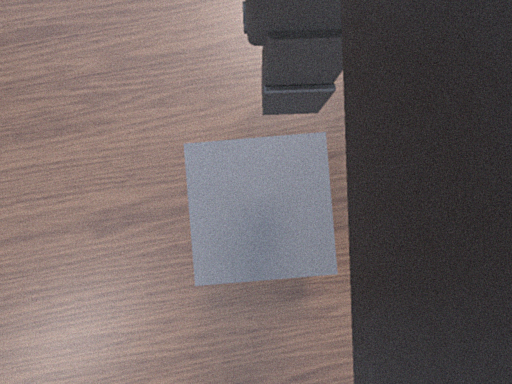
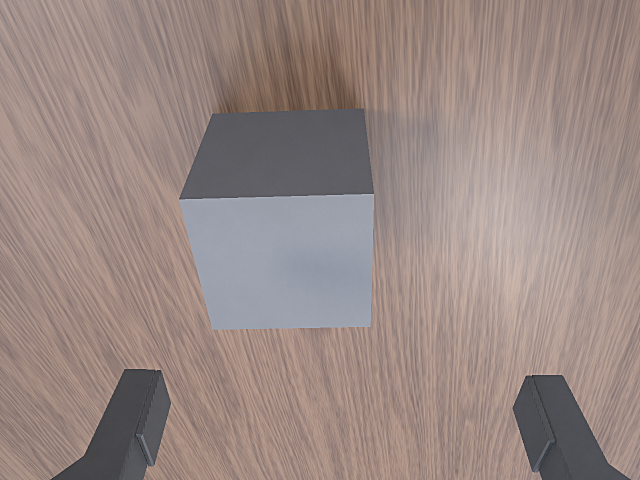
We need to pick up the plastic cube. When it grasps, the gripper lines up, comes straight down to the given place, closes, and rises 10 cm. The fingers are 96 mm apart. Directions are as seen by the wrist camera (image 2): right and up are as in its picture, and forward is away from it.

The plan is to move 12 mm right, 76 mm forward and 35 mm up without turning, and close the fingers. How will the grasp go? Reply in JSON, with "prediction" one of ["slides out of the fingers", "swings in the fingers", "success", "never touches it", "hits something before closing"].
{"prediction": "hits something before closing"}

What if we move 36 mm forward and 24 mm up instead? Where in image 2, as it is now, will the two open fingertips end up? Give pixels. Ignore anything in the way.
(197, 286) and (478, 290)

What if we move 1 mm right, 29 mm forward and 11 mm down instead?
(194, 394) and (487, 398)

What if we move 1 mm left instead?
(163, 386) and (515, 391)

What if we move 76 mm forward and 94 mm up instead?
(220, 112) and (449, 114)

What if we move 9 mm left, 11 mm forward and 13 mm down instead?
(146, 420) and (471, 425)

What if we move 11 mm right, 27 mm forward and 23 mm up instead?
(225, 293) and (521, 297)
